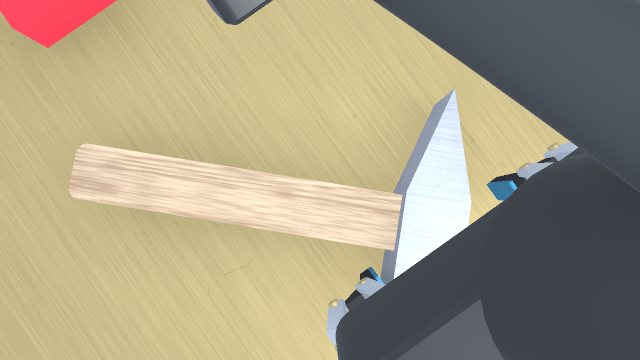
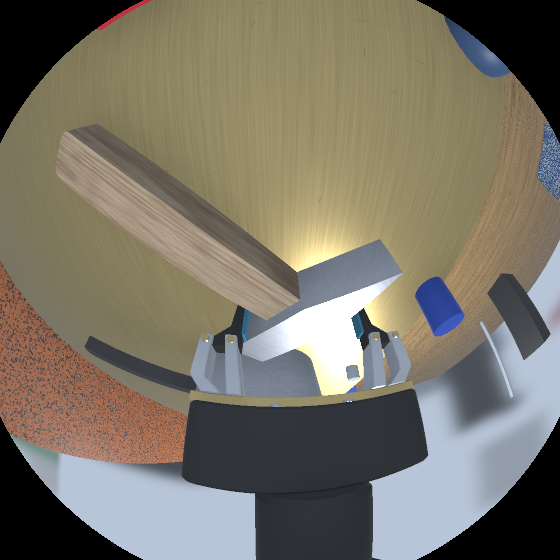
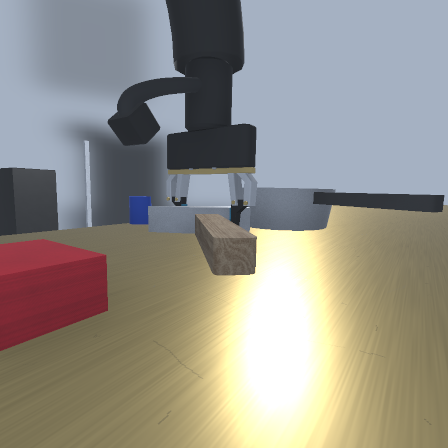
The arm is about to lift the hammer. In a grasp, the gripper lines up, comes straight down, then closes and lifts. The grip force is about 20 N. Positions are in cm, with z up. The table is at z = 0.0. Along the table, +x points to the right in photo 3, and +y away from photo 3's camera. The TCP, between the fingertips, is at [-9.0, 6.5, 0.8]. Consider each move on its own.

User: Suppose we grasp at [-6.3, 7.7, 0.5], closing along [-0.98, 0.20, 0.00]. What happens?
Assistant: It slips out as the fingers close.

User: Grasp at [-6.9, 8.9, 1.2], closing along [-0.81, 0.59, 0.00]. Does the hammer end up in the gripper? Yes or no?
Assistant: No
